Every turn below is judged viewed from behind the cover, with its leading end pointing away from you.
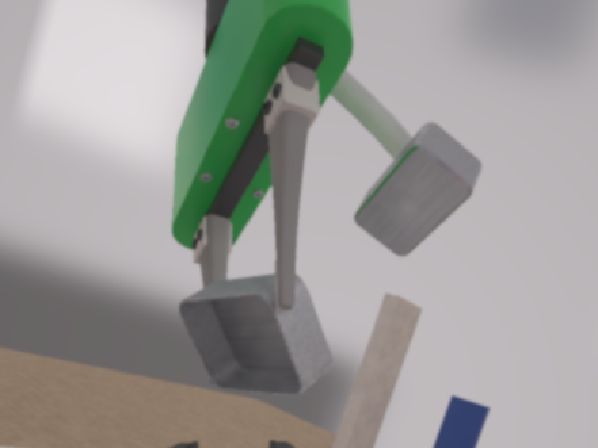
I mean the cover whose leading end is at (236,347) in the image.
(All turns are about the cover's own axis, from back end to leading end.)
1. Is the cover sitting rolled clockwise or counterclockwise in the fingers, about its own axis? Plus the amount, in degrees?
Counterclockwise, 28 degrees
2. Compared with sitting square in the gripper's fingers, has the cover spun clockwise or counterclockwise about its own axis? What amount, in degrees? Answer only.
Counterclockwise, 28 degrees
